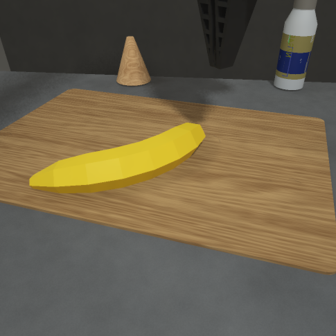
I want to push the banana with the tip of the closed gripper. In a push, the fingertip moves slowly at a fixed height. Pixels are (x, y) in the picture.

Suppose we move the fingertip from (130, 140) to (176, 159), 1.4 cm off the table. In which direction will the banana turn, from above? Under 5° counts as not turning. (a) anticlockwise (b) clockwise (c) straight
b
